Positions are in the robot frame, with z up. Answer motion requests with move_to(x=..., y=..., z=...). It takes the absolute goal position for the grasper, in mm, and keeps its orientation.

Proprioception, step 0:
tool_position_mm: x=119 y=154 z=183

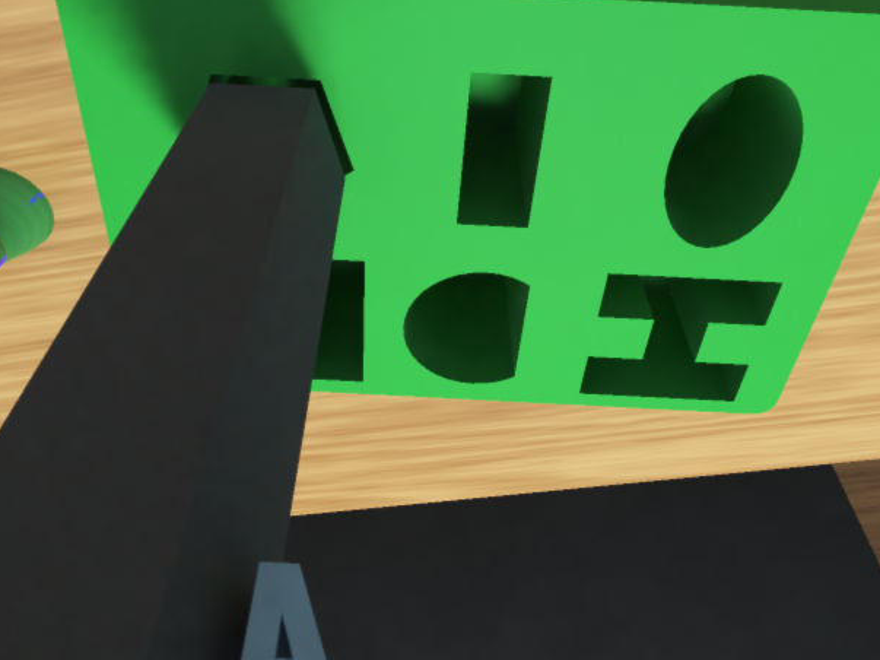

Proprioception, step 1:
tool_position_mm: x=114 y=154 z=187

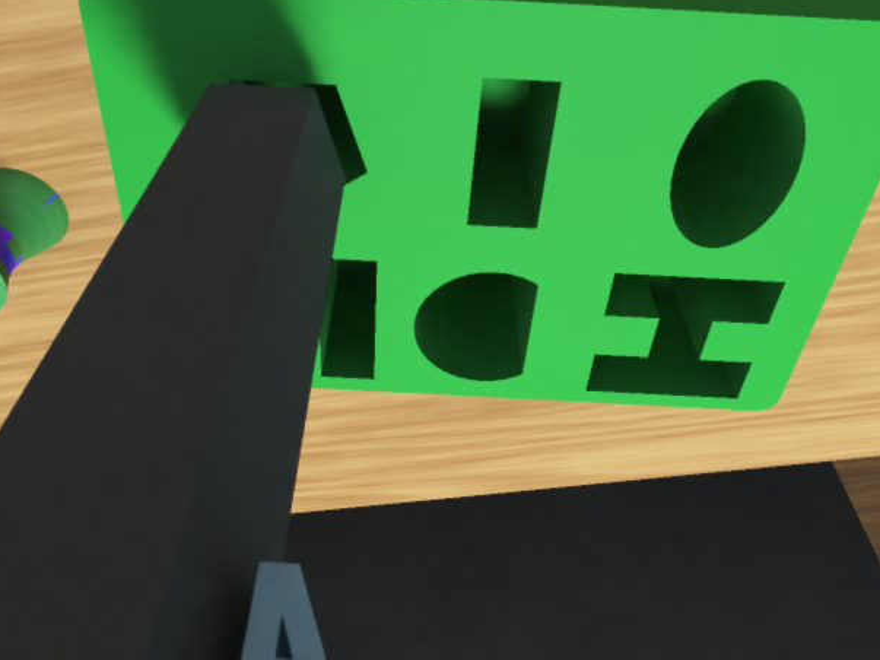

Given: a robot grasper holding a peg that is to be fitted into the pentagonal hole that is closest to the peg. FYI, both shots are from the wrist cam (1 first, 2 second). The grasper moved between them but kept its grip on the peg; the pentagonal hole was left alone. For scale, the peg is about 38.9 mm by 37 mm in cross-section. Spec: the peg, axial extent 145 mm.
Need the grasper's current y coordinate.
154
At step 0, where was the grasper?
x=119 y=154 z=183
